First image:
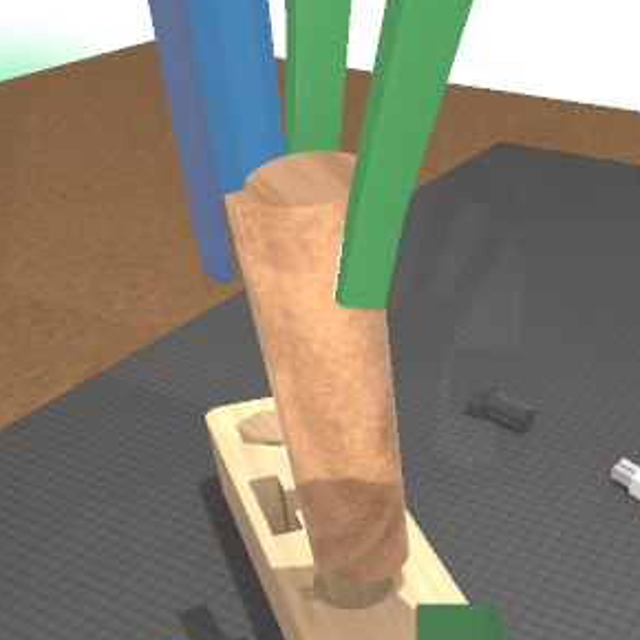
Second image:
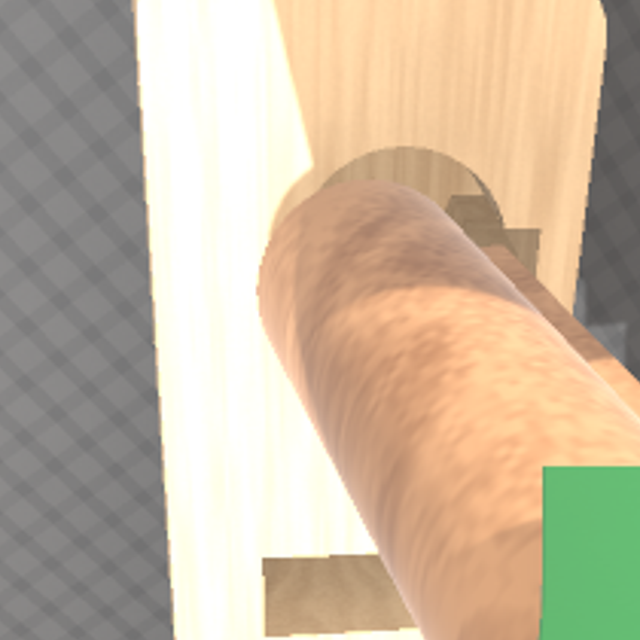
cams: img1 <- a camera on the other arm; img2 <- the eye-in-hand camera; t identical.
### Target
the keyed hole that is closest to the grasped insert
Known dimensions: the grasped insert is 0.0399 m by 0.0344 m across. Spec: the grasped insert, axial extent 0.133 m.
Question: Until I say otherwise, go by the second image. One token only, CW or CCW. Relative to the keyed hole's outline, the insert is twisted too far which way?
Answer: CCW

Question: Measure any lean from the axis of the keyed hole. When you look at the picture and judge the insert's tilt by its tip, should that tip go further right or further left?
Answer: The tip should go further right.

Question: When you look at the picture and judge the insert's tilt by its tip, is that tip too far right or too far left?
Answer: The tip is too far left.

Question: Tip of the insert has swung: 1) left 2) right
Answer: 1

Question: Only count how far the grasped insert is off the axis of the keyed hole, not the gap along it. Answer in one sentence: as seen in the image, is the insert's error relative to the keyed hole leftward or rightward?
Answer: Its error is leftward.

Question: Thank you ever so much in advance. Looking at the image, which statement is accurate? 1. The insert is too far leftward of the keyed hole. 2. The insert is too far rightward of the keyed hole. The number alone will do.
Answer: 1

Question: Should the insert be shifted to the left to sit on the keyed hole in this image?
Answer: No
